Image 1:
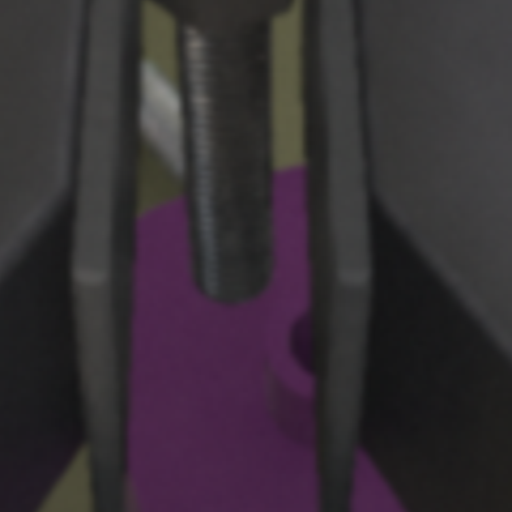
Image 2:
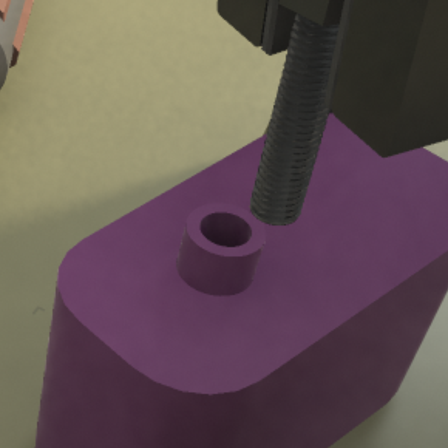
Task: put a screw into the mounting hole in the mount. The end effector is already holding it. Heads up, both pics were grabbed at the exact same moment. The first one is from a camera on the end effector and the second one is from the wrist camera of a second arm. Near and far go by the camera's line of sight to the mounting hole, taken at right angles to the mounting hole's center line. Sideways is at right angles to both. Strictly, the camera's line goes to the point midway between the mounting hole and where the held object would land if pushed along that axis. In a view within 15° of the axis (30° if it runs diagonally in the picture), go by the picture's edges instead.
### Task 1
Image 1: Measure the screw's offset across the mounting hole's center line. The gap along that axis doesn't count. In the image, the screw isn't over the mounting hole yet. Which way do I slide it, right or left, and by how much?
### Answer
Right, 7 mm
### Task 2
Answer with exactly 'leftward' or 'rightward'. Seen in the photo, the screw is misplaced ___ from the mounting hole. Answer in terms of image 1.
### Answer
leftward
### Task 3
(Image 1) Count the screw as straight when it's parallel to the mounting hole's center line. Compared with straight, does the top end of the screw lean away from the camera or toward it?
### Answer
away
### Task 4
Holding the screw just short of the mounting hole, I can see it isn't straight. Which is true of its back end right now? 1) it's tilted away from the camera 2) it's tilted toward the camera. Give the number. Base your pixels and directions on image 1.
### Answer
1
